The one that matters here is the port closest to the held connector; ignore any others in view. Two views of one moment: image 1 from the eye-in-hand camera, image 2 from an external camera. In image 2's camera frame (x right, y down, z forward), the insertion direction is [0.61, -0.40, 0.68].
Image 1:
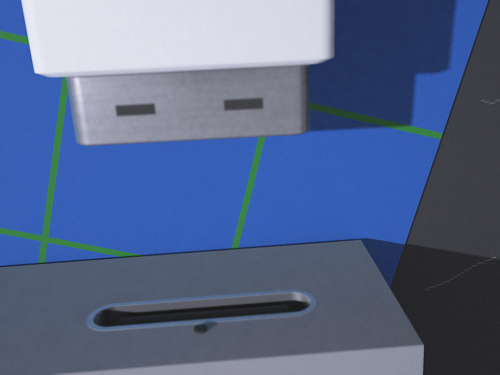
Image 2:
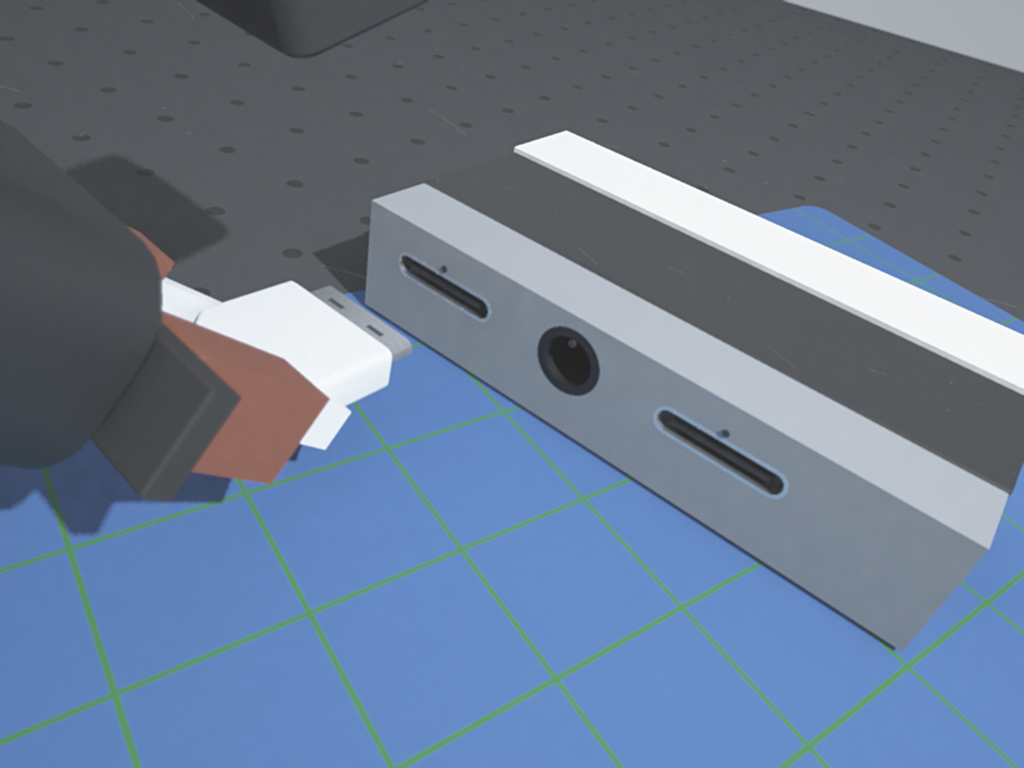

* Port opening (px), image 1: [202, 309]
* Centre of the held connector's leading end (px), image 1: [194, 136]
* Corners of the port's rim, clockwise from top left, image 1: [100, 307], [306, 291], [311, 311], [90, 328]
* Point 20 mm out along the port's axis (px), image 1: [190, 188]
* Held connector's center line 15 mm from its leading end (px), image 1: [184, 27]
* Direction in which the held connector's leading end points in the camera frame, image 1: [0.05, 0.94, 0.34]
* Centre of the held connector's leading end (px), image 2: [367, 320]
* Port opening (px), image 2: [442, 286]
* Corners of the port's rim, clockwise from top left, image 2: [401, 252], [488, 303], [485, 322], [399, 270]
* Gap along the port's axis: 27.5 mm
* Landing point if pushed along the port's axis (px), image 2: [439, 287]
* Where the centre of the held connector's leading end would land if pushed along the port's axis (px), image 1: [210, 305]
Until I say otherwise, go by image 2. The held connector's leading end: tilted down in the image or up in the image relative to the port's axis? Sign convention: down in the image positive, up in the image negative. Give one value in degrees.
2.5
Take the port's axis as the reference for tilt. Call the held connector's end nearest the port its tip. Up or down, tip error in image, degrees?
Down 2.5°
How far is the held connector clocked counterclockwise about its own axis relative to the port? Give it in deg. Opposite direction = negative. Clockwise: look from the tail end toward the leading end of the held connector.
-1.0
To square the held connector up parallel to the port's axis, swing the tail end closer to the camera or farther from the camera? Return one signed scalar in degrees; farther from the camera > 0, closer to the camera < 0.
1.2
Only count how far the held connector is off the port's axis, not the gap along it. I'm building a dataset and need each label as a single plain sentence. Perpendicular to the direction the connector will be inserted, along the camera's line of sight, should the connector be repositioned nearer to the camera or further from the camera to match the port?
It should be repositioned nearer to the camera.
